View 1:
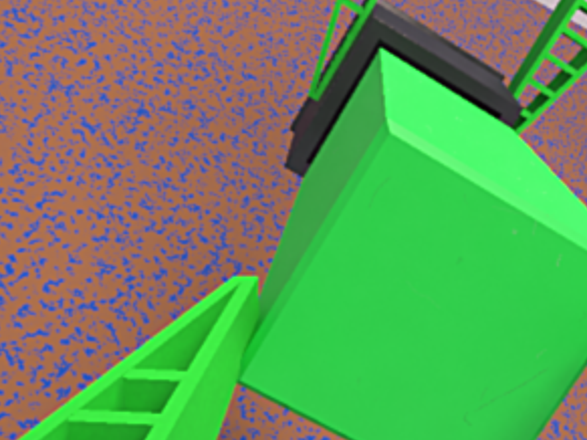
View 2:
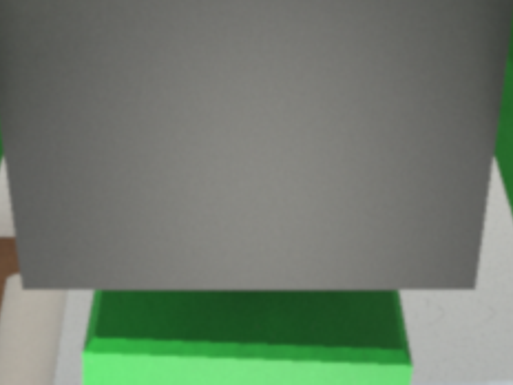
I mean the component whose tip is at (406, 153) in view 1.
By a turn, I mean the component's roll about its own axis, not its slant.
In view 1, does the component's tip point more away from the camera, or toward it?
away

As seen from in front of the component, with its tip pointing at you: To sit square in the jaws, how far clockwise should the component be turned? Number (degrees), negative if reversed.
29

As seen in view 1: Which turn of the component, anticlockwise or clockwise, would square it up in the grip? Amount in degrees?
anticlockwise, 29°

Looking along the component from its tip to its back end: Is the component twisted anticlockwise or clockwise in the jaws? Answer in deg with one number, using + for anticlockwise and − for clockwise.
29

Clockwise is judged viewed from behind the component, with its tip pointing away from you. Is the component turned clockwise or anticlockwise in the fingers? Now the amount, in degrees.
clockwise, 29°
